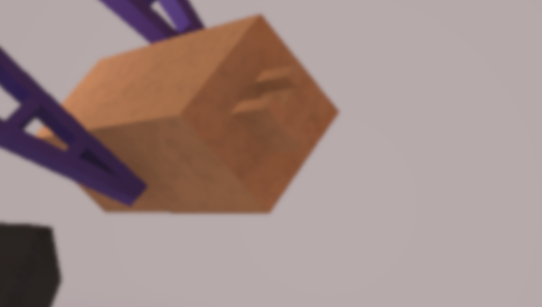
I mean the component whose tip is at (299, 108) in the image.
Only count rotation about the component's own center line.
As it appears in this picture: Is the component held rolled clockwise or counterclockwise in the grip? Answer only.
Counterclockwise
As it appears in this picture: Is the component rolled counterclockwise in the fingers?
Yes
